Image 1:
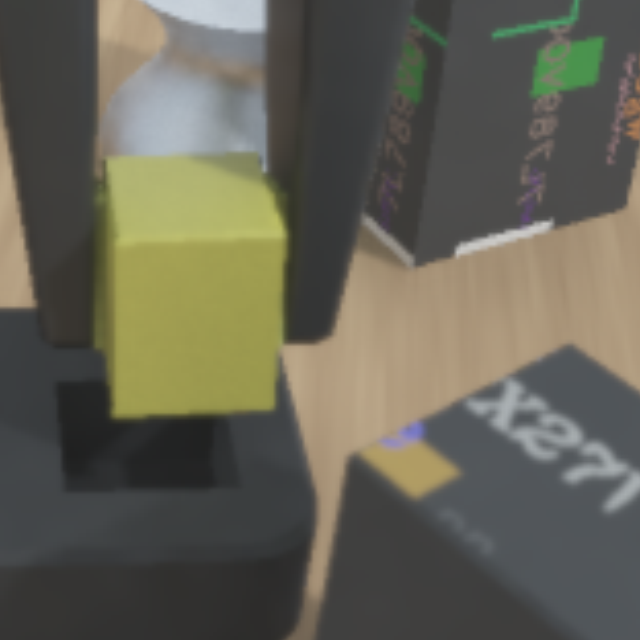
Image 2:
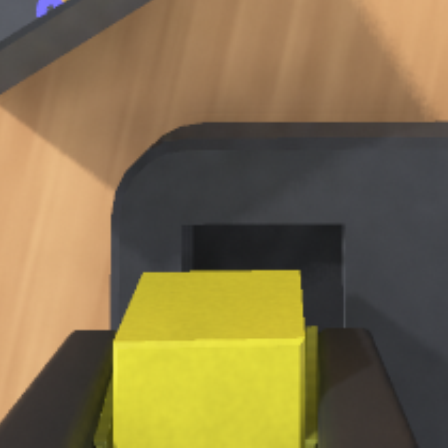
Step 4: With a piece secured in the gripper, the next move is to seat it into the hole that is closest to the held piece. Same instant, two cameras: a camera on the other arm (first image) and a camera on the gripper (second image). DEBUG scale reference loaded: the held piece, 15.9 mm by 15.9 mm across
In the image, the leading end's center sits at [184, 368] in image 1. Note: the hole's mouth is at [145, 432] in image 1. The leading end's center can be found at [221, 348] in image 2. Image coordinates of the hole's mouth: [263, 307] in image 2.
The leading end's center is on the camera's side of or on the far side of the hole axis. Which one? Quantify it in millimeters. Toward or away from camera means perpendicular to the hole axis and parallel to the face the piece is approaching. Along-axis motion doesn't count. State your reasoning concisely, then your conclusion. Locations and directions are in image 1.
Image 1: leading end at [184, 368], hole at [145, 432]
Image 2: leading end at [221, 348], hole at [263, 307]
Let g be the gap along the axis, d the offset away from image 1's camera, and s the offset to the right in image 1
s ≈ 3.5 mm
In image 1 it looks 6.8 mm out along the axis: 0.77 g + 0.64 d - 0.01 s = 6.8
In image 2 it looks 4.5 mm out along the axis: 0.28 g + 0.96 d + 0.01 s = 4.5
Solving: g = 6.6 mm, d = 2.7 mm
Answer: 2.7 mm to the far side
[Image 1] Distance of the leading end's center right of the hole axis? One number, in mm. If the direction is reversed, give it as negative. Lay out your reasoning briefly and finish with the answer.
Leading end at [184, 368], hole at [145, 432]
Gap along the axis ≈ 6.6 mm
Pushed straight in, it lands at [180, 418]
Its miss has a component of 33.9 px right
Scale that way ≈ 9.59 px/mm
Offset = 33.9 / 9.59 = 3.5 mm
Answer: 3.5
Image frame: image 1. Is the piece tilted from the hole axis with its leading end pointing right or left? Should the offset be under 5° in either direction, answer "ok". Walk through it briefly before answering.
Leading end at [184, 368]
20 mm back along its center line: [189, 200]
If it were straight, that would be at [198, 203]
The difference has a component of 8.5 px left
At about 10.45 px/mm, that's 8.5 / 10.45 = 0.8 mm
Its rear end leans asin(0.8 / 20) = 2° that way, so its leading end points right
Answer: ok
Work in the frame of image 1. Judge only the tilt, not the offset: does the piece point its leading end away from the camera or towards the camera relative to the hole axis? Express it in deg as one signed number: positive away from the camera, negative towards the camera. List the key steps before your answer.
If it were straight, the piece would be seen about 52° from end-on
It's seen about 54° from end-on
Its rear end leans 54 - 52 = 2° away from the camera, so its leading end points towards the camera
Answer: -2
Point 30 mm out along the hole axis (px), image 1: [161, 185]
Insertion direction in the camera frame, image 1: [0.02, 0.79, 0.62]
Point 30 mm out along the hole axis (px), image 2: [245, 416]
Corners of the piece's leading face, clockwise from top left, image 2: [147, 275], [295, 272], [295, 421], [147, 425]
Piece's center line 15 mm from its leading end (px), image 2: [213, 410]
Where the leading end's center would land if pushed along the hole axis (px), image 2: [227, 328]
